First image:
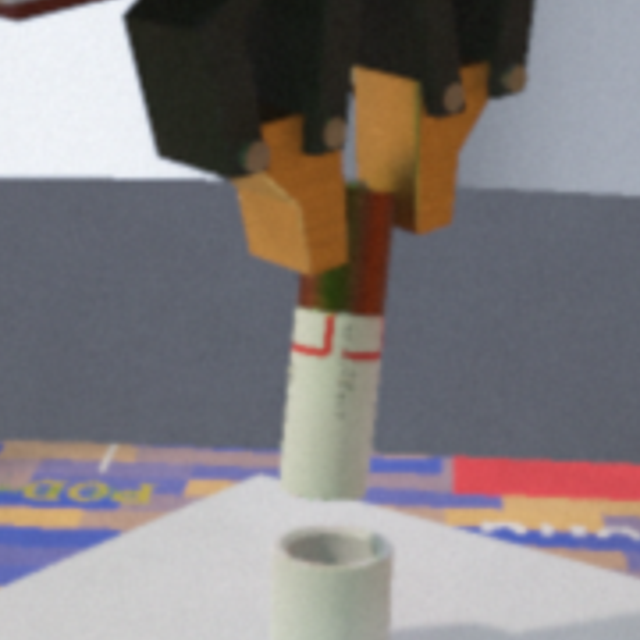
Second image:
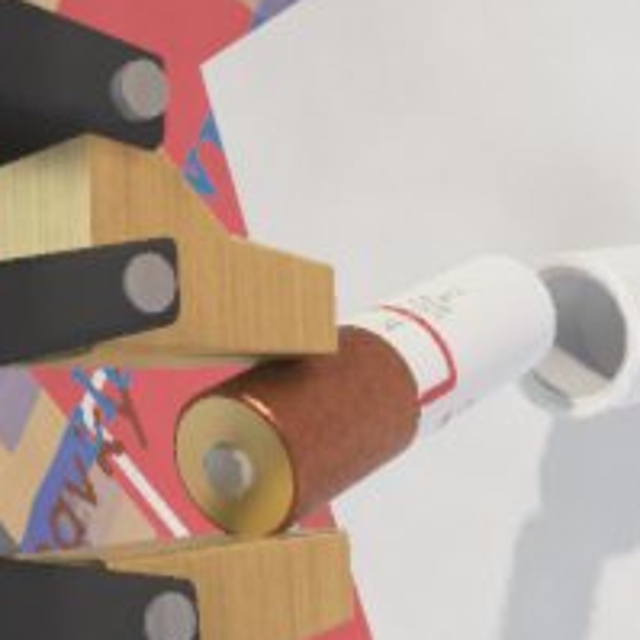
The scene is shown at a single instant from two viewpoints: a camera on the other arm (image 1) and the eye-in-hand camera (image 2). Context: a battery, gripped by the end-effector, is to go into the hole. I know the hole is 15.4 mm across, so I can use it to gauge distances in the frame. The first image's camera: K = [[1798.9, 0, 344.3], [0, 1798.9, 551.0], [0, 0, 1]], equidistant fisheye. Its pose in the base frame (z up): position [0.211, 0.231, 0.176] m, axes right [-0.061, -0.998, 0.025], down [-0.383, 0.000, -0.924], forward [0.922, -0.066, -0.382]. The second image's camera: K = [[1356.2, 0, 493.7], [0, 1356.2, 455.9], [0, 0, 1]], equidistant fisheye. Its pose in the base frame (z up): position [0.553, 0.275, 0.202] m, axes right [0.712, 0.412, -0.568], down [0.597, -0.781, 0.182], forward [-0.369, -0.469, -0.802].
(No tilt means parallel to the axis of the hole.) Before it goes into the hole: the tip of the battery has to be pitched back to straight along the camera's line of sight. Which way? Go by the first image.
Away from the lens

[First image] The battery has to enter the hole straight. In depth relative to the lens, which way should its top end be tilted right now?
Toward the lens

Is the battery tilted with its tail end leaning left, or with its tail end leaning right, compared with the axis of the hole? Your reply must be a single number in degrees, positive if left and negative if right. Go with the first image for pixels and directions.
-4

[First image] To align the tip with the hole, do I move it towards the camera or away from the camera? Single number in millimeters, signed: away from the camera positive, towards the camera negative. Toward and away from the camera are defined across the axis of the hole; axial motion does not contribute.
+4.0

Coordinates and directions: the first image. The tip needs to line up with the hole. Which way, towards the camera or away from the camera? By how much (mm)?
4.0 mm away
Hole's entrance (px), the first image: (332, 544)
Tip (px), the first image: (322, 493)
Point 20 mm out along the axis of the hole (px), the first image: (334, 431)
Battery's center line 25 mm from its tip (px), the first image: (337, 341)
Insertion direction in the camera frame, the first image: [-0.02, 0.92, 0.38]
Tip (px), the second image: (501, 314)
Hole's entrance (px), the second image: (566, 337)
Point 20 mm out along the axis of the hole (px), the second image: (470, 357)
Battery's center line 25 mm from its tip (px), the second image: (385, 379)
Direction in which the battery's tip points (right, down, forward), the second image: [0.47, -0.35, 0.81]
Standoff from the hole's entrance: 10.7 mm
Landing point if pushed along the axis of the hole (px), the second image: (550, 306)
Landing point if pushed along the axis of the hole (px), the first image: (321, 553)
